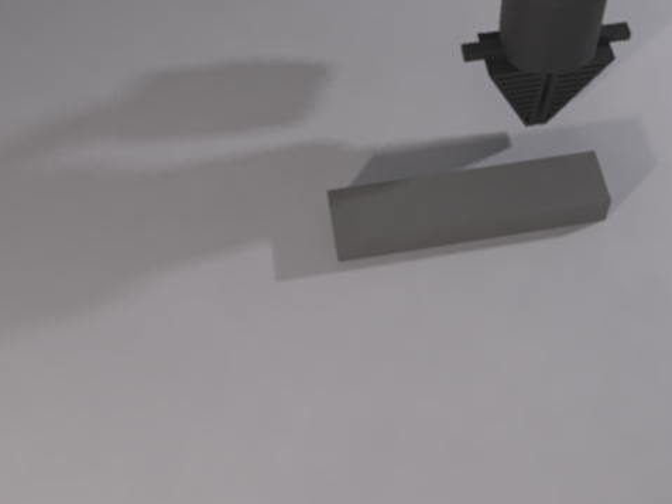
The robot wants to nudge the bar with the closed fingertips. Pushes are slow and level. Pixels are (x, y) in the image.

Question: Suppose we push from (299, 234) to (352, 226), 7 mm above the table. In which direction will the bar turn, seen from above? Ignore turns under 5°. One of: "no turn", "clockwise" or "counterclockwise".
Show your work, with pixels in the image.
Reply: In the image, it goes mostly right.
The center of mass is at (468, 205).
The push's line passes through the center of mass.
Pushing right, through the center of mass, slides it with almost no turn.
Answer: no turn
